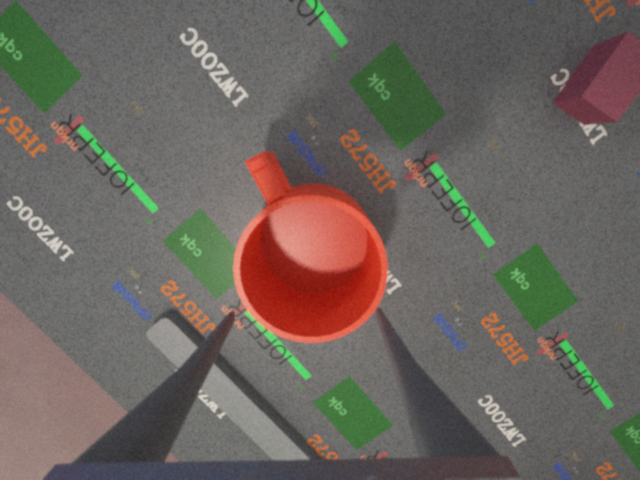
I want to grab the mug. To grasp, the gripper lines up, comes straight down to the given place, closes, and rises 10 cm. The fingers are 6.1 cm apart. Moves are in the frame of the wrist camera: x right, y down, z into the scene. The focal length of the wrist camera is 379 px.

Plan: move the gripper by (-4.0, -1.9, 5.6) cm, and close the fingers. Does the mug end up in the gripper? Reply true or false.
true

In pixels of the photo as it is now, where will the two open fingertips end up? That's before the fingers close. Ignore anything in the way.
(187, 263) and (291, 260)
